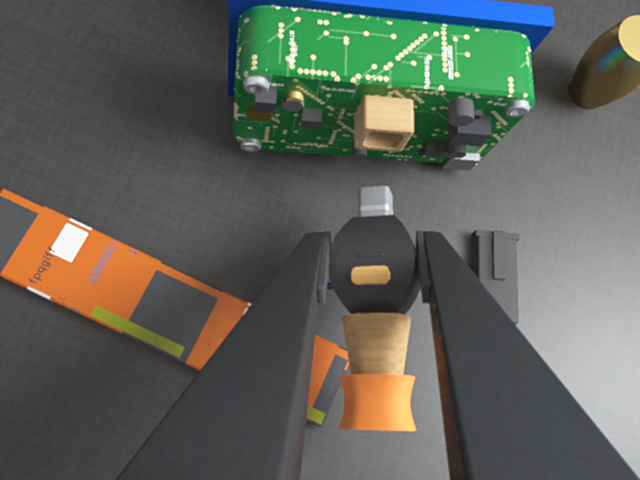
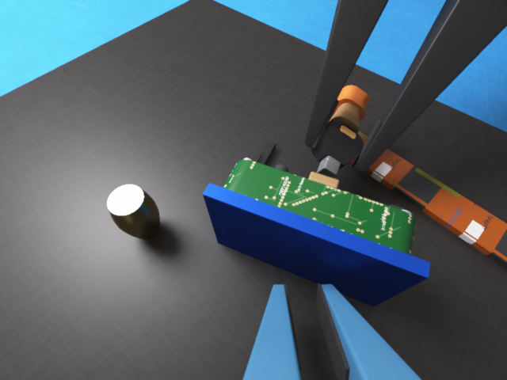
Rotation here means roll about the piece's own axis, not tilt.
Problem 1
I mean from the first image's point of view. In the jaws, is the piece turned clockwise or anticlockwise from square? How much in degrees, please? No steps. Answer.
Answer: Anticlockwise, 10.6°

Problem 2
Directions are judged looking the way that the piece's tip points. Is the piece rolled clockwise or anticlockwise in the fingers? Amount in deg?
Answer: Anticlockwise, 10.6°
